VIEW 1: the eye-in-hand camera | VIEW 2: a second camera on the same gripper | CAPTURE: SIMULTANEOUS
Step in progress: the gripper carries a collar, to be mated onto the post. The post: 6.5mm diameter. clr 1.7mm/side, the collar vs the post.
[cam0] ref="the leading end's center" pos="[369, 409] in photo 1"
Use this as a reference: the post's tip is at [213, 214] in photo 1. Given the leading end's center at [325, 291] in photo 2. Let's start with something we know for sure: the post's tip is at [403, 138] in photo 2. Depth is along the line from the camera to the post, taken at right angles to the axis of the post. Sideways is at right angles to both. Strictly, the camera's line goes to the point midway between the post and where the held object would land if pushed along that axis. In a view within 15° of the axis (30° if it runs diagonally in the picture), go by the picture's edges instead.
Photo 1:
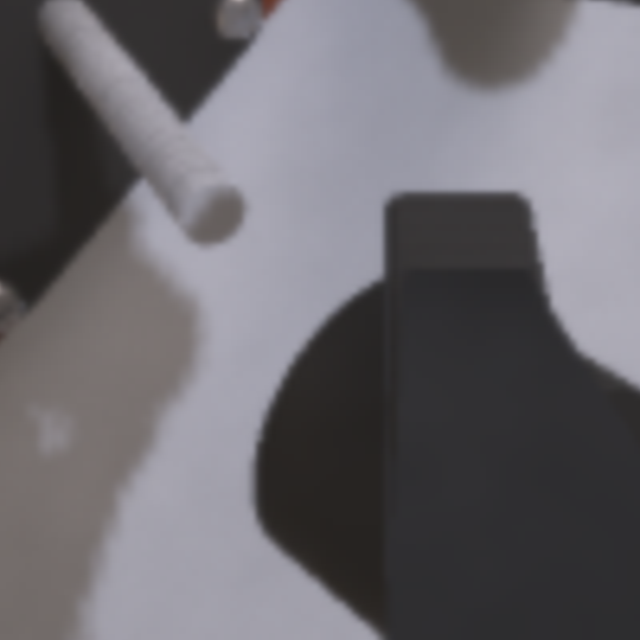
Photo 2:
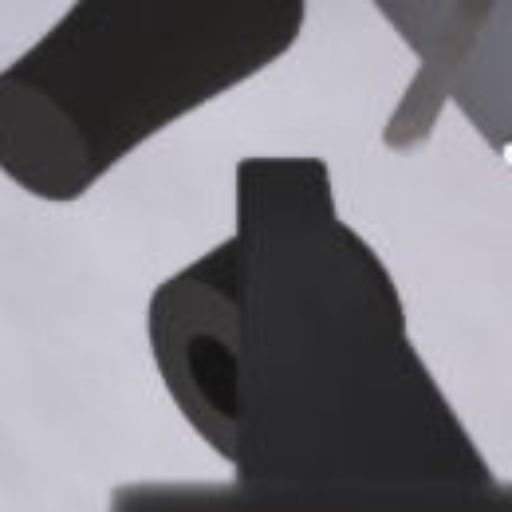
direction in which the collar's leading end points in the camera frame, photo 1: [-0.69, -0.29, 0.66]
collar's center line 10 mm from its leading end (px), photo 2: [271, 335]
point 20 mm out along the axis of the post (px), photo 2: [361, 218]
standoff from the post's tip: 33.7 mm
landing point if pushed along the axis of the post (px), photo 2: [403, 143]
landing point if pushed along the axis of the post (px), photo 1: [212, 207]
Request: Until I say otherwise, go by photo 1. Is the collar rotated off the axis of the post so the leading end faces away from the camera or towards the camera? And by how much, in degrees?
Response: 12° towards
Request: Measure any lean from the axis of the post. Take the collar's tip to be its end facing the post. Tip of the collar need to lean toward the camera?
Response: No
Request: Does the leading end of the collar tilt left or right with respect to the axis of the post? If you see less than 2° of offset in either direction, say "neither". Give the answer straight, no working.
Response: left
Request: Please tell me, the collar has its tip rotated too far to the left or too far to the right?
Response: Too far to the left.
